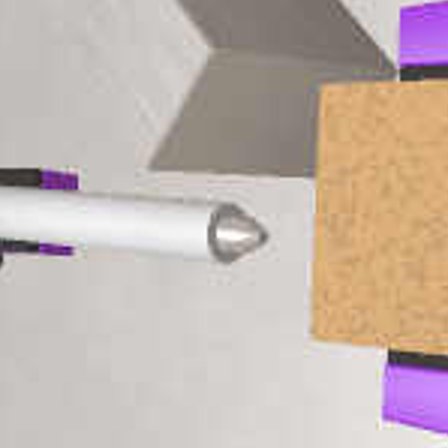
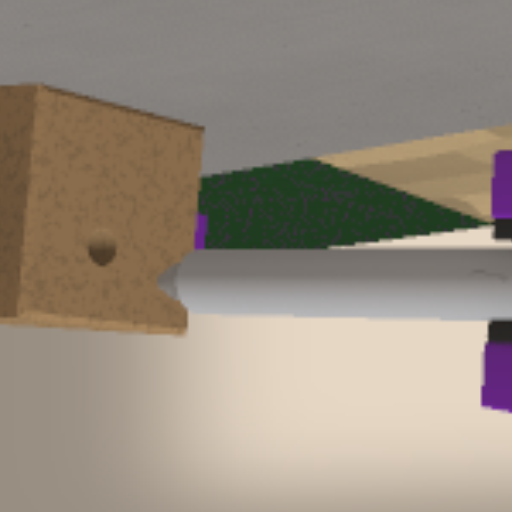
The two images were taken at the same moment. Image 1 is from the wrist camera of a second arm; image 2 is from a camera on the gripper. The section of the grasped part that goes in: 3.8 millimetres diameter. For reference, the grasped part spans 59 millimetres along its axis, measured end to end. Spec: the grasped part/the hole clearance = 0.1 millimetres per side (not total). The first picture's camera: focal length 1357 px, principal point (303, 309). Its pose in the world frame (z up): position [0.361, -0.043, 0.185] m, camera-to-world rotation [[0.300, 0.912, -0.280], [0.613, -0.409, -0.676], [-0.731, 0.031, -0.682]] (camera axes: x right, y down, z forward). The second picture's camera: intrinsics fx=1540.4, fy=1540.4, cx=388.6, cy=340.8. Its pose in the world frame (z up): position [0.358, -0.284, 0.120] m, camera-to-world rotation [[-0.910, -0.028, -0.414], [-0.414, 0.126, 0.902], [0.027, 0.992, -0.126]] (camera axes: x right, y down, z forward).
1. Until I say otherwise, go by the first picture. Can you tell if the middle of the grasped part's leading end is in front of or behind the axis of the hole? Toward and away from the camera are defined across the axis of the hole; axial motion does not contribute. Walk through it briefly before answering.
The first picture: tip at (263, 236), hole at (361, 237)
The second picture: tip at (162, 281), hole at (102, 247)
Let g be the gap along the axis, d the offset away from the first picture's camera, and s the offset downward in the first picture
s ≈ 0.5 mm
In the first picture it looks 9.9 mm out along the axis: 0.81 g - 0.59 d = 9.9
In the second picture it looks 3.4 mm across the axis (down is positive): -1.0 d - 0.09 s = 3.4
Solving: g = 9.7 mm, d = -3.4 mm
=> in front
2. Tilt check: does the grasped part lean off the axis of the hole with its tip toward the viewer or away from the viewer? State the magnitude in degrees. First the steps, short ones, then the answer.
Tip at (263, 236)
30 mm back along its center line: (70, 218)
If it were straight, that would be at (65, 225)
The difference has a component of 4.1 px away from the viewer
At about 6.58 px/mm, that's 4.1 / 6.58 = 0.6 mm
Its back end leans asin(0.6 / 30) = 1° that way, so its tip points toward the viewer
=> 1° toward
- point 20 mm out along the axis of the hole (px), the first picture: (212, 229)
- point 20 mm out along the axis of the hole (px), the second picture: (243, 249)
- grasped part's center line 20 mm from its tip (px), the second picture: (319, 282)
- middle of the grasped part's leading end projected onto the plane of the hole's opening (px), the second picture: (96, 279)
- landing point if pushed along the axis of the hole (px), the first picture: (340, 241)
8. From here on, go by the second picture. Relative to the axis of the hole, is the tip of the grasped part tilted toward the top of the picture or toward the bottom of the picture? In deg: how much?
1° down
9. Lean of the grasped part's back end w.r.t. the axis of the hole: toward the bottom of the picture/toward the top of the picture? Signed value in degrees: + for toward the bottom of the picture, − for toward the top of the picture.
-1
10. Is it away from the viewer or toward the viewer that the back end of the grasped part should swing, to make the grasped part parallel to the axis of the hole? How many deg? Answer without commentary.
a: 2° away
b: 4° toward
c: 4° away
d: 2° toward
d
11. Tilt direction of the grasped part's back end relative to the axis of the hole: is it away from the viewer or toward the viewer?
away
